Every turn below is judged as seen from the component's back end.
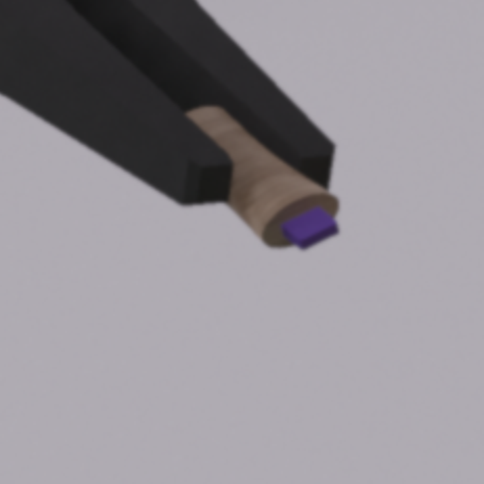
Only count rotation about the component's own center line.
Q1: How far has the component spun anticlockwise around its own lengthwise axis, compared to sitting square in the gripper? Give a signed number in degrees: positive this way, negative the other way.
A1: -21

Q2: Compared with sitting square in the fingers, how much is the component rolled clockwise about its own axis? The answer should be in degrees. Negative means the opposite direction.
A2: 21
